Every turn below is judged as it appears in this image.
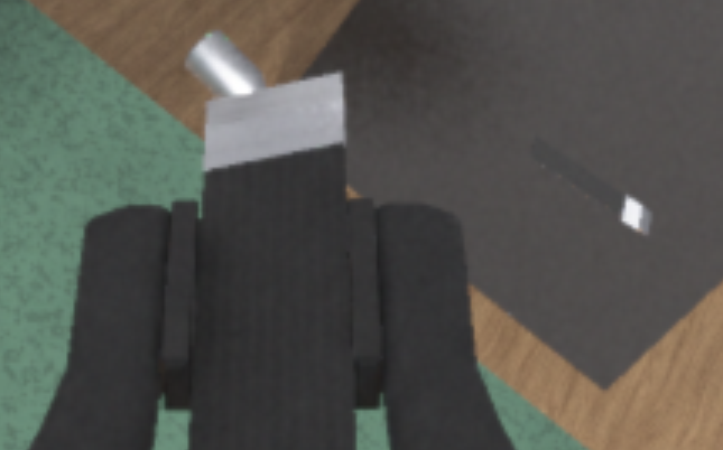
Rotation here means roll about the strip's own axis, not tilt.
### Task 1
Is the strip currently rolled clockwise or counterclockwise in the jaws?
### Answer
Counterclockwise

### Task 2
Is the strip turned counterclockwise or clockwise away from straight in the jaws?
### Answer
Counterclockwise

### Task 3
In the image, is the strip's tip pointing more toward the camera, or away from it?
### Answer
Away
